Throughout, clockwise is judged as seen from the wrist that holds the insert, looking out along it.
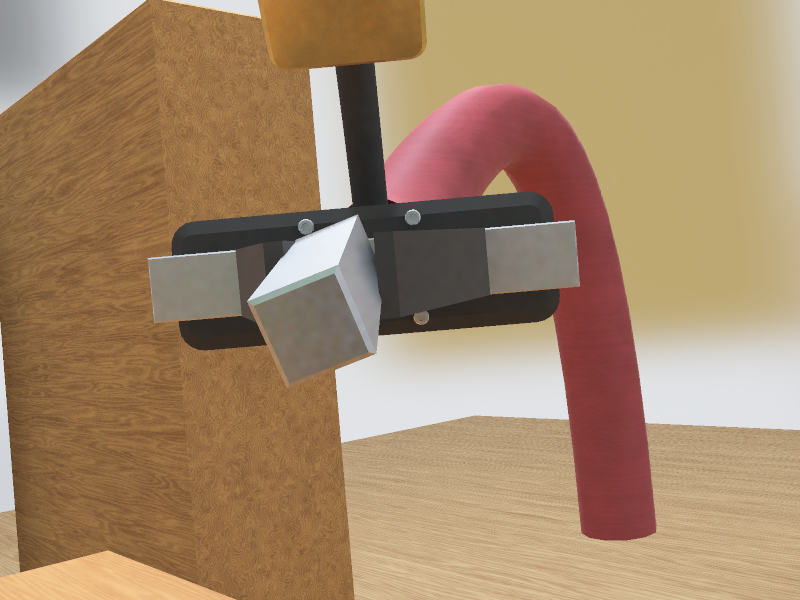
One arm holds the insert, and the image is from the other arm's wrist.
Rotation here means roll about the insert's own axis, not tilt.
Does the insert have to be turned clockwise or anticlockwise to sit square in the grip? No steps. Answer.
Anticlockwise
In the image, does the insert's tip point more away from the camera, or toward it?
Toward
